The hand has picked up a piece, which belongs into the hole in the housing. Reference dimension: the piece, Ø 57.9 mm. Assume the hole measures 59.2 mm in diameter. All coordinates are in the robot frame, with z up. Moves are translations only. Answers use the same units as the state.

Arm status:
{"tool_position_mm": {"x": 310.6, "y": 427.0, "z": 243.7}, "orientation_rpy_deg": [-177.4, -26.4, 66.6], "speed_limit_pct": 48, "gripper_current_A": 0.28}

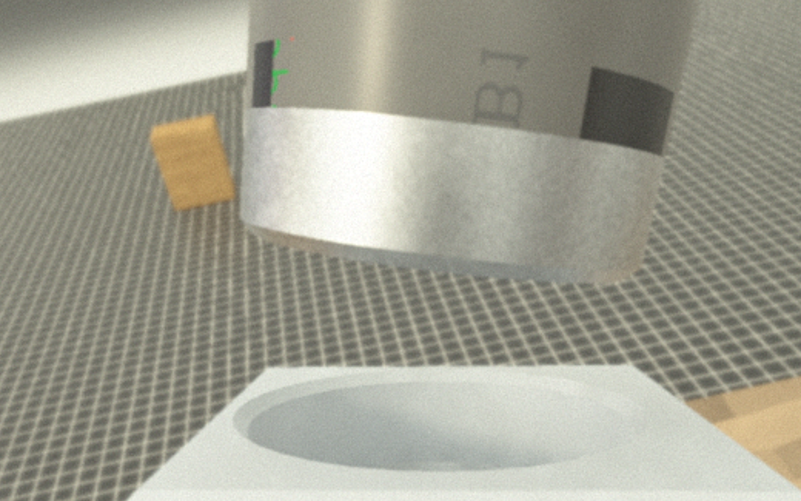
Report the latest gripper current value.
0.28 A
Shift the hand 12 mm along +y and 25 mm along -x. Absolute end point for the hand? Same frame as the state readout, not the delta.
{"x": 285.6, "y": 439.0, "z": 243.7}
